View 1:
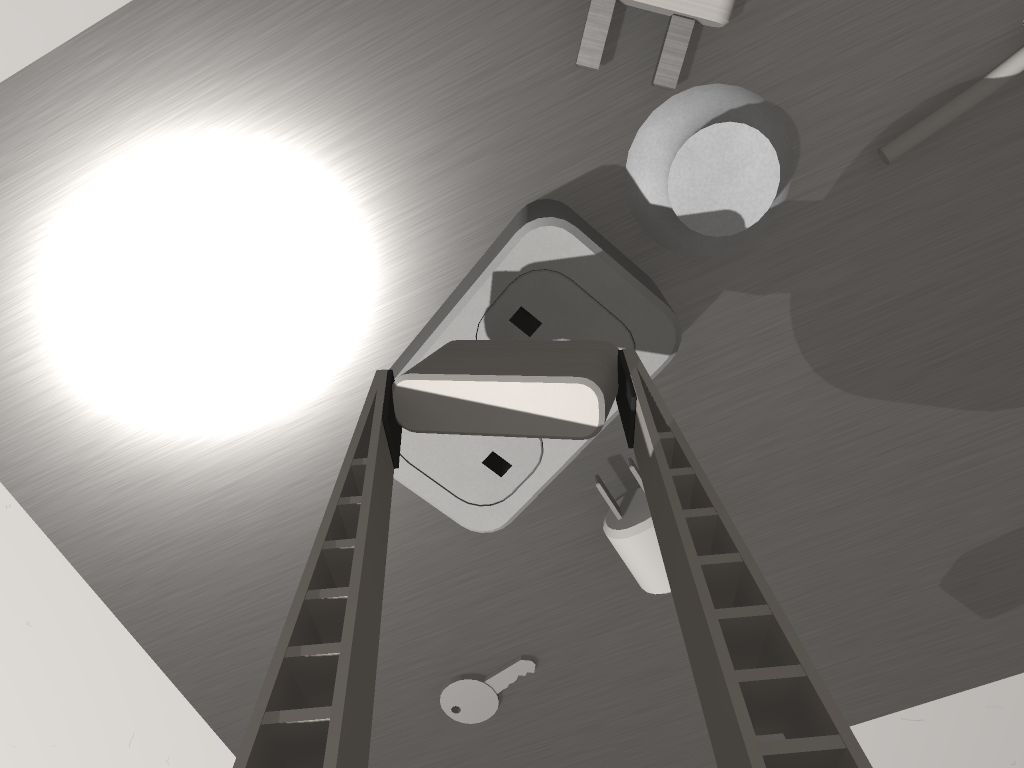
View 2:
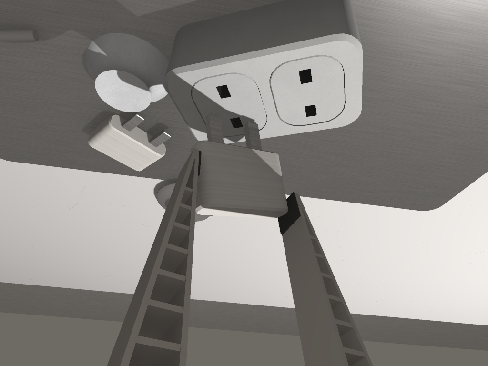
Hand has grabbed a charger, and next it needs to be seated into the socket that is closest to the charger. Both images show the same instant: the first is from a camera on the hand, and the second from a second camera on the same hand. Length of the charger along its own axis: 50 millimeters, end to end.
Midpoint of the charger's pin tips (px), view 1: (546, 346)
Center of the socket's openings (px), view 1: (555, 346)
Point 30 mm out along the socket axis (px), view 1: (559, 388)
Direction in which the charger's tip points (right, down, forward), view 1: [0.27, -0.30, 0.91]
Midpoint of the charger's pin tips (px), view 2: (232, 120)
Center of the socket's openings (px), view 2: (230, 108)
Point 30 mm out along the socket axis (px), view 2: (226, 154)
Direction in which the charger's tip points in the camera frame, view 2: [-0.12, -0.92, 0.37]
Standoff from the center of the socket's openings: 5.3 mm
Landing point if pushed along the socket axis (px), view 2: (233, 112)
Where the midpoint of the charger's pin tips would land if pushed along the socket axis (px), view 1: (546, 340)

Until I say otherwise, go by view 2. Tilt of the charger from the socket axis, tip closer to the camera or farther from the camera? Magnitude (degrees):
11° closer

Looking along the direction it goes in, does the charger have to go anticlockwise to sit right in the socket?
No

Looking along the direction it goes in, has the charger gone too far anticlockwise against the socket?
Yes

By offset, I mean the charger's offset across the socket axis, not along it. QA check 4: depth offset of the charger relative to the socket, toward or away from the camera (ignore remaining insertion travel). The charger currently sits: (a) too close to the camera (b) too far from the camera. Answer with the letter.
b

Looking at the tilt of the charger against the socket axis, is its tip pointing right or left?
Left

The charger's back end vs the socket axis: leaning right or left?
Right

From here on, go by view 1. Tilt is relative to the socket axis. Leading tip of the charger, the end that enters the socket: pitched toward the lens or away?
Away

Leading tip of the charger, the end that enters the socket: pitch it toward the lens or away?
Toward the lens
